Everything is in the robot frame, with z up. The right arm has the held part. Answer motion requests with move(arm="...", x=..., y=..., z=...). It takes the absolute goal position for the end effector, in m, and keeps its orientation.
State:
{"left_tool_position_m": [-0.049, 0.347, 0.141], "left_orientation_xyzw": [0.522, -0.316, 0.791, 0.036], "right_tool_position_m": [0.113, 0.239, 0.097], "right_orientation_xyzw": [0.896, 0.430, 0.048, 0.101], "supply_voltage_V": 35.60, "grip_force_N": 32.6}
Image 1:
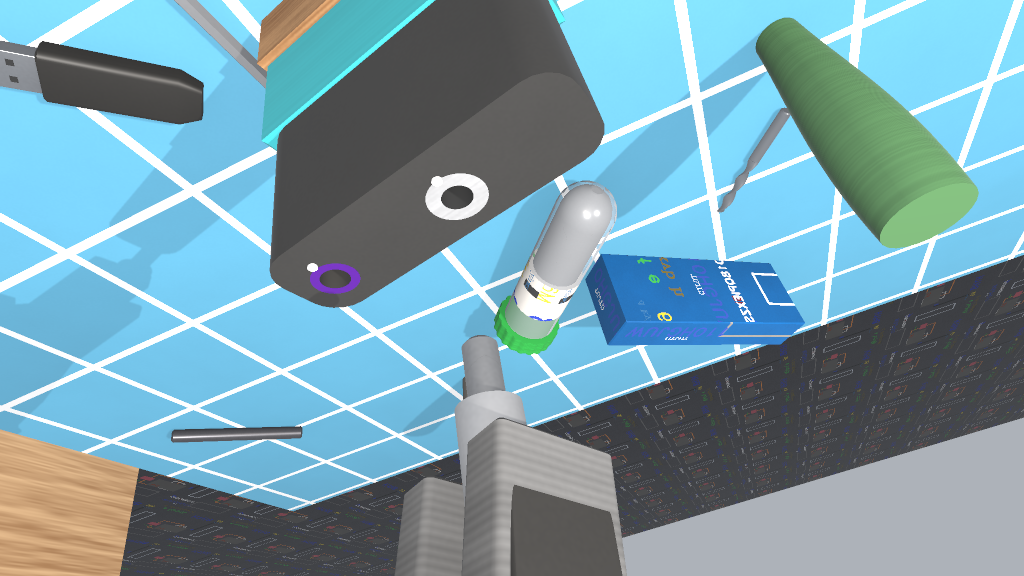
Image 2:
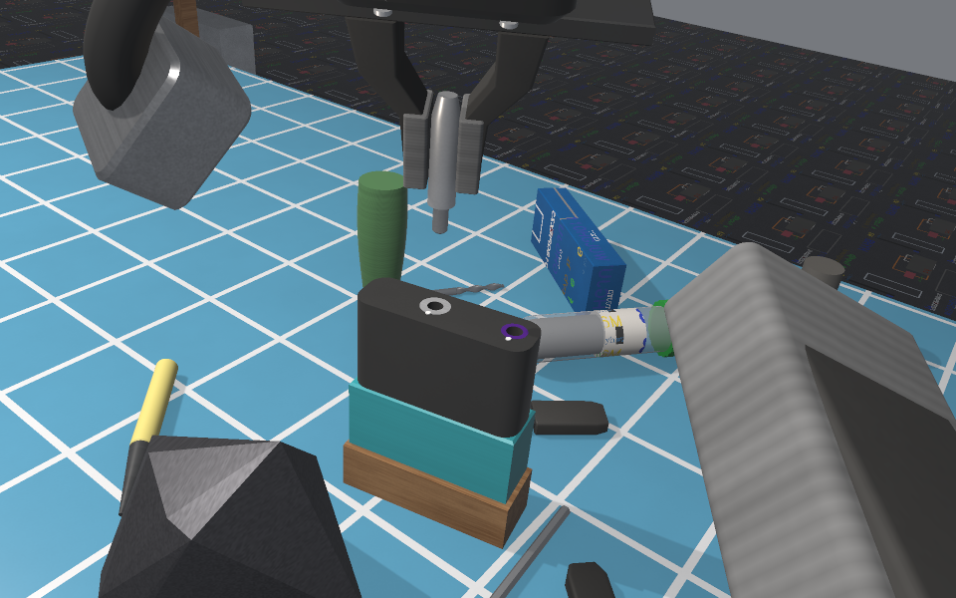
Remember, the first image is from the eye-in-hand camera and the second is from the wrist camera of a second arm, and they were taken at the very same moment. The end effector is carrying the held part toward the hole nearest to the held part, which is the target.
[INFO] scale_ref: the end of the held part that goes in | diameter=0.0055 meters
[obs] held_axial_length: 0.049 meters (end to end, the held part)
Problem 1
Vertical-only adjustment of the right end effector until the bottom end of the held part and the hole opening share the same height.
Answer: move(arm="right", x=0.113, y=0.239, z=0.065)
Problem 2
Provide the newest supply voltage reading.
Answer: 35.60 V
